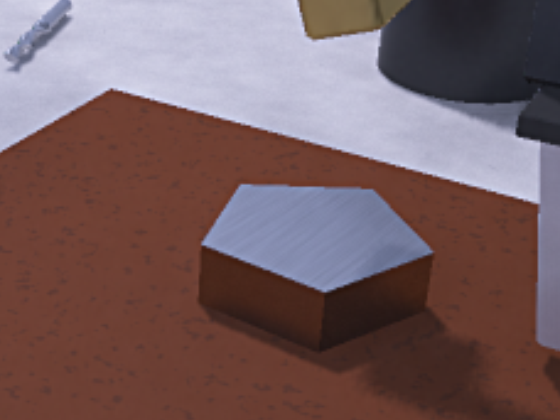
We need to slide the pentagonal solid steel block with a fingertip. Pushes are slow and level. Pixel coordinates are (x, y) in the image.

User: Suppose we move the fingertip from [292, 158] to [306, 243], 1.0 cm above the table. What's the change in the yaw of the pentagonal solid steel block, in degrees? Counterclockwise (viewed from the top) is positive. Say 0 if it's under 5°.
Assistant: 0
